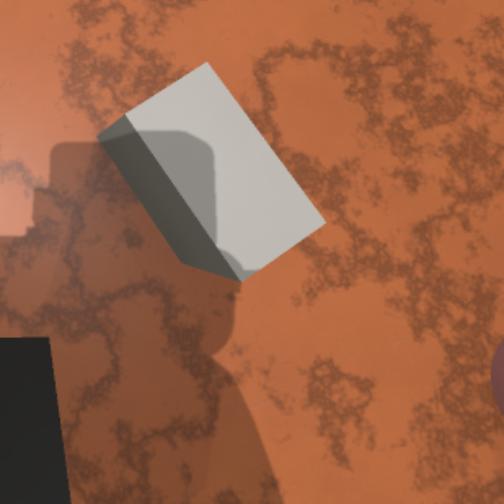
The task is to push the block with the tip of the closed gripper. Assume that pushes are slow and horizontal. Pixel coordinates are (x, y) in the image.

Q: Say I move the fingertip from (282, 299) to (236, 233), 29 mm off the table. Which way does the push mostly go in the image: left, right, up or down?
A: up

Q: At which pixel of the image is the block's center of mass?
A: (193, 172)

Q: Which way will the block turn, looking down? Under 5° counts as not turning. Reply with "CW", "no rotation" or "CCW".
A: no rotation
